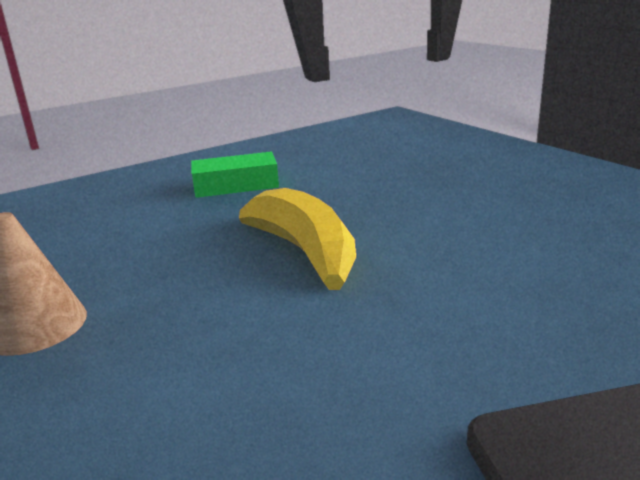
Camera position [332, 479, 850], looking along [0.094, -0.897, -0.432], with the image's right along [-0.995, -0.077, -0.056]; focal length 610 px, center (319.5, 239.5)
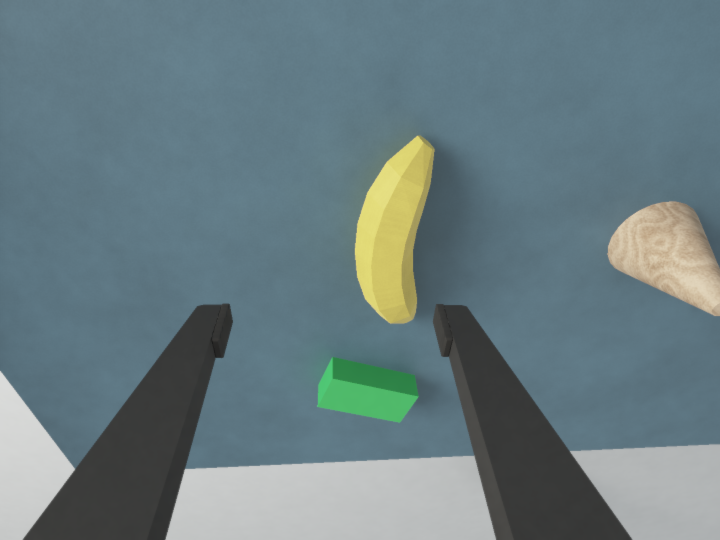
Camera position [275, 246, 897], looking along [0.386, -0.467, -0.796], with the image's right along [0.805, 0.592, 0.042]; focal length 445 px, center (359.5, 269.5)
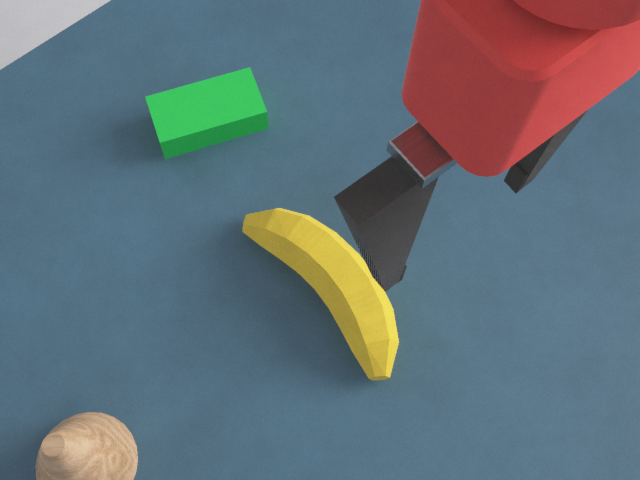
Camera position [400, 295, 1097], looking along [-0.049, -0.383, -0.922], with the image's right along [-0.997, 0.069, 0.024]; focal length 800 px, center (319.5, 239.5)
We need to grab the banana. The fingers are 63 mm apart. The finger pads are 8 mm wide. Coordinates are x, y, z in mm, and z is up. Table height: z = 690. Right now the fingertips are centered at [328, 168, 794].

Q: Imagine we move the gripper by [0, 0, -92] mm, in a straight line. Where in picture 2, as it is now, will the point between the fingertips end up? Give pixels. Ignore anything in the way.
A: [334, 180]

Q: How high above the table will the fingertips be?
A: 11 mm

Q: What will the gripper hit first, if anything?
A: The banana

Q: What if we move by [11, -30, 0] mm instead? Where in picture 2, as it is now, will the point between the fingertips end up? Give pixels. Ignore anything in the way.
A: [311, 378]

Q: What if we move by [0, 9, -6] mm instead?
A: [349, 283]
